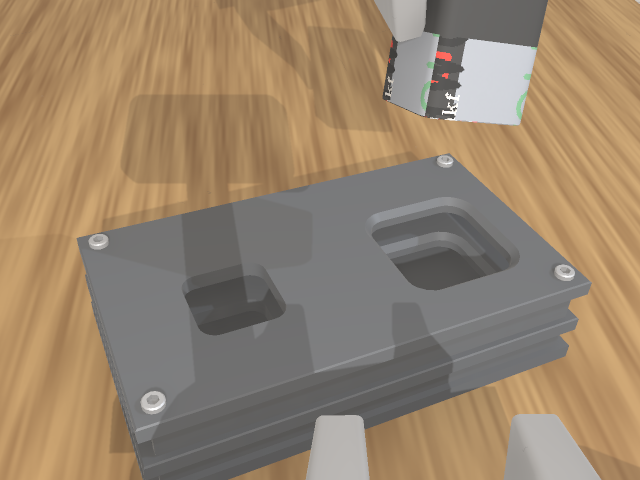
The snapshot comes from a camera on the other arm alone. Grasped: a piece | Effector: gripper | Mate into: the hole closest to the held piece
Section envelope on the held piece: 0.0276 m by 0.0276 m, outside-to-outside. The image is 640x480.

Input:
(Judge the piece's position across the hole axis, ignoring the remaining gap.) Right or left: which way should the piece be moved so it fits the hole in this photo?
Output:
right
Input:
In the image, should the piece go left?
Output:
No
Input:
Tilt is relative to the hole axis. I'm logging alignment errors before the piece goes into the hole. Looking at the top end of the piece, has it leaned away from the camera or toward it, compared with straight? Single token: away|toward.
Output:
away
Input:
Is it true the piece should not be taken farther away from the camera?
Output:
No
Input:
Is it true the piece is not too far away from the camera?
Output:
Yes
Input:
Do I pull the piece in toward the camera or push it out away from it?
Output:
Push it out away from the camera, 5.4 mm.
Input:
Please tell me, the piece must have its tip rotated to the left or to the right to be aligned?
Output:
To the right.
